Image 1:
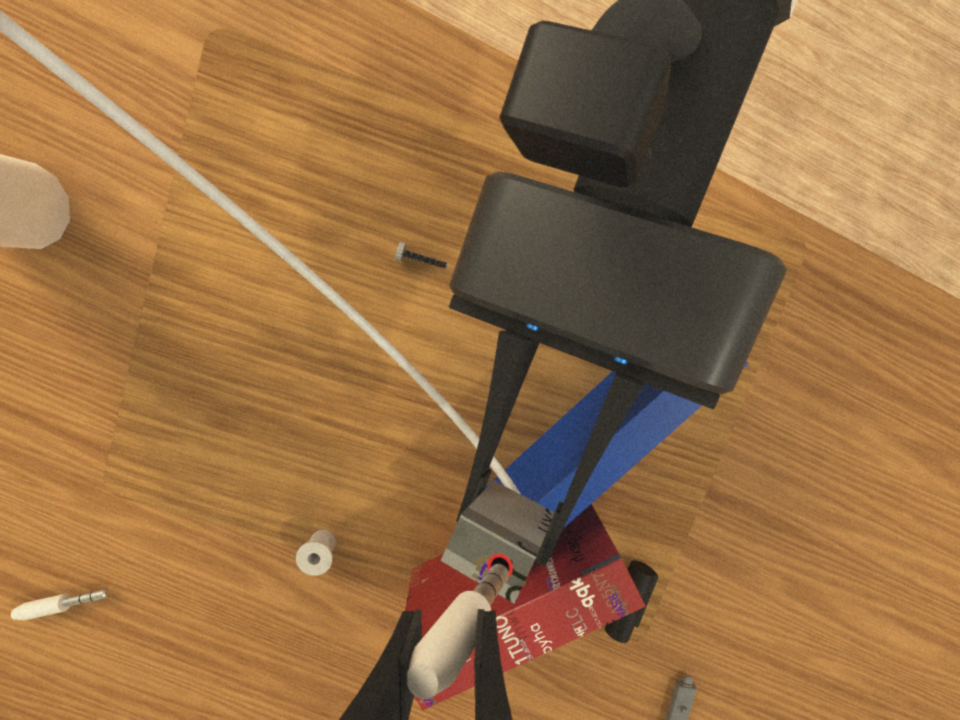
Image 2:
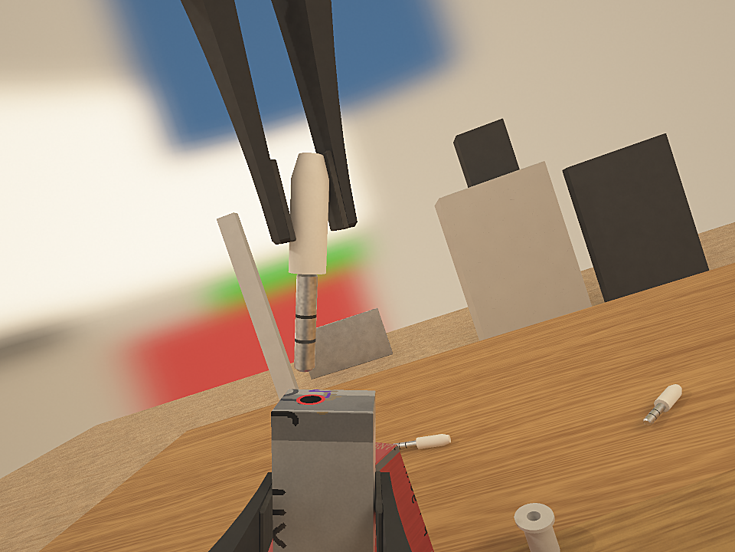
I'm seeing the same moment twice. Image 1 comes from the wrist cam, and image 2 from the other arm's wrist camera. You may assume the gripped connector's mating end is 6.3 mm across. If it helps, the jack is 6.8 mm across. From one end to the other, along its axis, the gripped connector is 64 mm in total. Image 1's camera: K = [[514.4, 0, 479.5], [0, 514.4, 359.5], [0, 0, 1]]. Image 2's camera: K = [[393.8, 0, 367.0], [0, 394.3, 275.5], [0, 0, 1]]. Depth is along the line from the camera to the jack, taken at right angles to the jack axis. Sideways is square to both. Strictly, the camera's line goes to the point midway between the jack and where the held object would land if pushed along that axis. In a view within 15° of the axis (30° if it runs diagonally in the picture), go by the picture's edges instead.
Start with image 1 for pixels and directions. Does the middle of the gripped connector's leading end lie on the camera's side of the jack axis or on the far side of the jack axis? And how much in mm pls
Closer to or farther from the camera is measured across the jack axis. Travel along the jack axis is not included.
camera's side, 4 mm
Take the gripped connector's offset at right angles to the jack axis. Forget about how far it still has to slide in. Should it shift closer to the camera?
No
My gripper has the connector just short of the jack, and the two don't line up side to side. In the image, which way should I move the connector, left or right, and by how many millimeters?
Left, 1 mm
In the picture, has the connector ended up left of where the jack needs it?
No
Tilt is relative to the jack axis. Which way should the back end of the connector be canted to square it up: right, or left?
It should be canted right.
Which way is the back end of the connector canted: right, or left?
It's canted left.
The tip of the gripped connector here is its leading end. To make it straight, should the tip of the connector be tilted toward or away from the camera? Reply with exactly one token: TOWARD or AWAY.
TOWARD
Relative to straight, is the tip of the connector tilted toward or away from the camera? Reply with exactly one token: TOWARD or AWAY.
AWAY
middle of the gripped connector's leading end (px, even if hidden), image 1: (500, 572)
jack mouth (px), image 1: (500, 566)
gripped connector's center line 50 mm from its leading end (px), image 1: (446, 647)
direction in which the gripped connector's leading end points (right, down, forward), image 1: [0.29, 0.04, 0.95]
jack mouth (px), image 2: (310, 399)
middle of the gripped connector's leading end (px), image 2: (304, 369)
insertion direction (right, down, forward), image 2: [0.00, 1.00, 0.05]
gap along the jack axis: 11 mm
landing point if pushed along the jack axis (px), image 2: (304, 403)
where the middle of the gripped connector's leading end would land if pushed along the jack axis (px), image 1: (507, 559)
